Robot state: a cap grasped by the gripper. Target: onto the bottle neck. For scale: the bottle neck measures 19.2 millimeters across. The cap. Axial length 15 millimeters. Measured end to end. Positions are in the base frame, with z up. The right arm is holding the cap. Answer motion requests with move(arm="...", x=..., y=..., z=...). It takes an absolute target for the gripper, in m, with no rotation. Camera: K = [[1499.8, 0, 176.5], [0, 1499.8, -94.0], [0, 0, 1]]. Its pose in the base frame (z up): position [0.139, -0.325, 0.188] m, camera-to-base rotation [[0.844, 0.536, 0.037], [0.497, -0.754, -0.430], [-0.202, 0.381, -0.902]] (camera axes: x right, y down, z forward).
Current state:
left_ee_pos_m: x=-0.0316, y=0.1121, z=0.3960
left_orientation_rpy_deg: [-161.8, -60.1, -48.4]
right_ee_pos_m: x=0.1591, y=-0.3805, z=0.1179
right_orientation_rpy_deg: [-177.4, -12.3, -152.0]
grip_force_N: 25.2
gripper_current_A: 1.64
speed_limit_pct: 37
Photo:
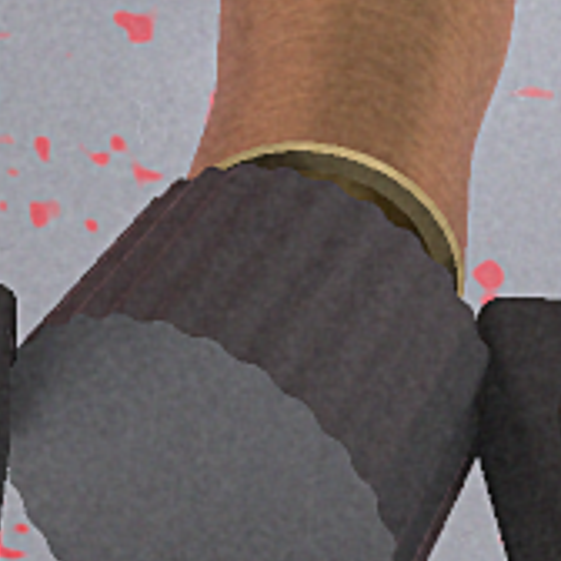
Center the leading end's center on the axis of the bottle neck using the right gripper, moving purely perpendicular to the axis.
move(arm="right", x=0.1590, y=-0.3805, z=0.1179)
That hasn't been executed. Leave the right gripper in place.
move(arm="right", x=0.1591, y=-0.3805, z=0.1179)
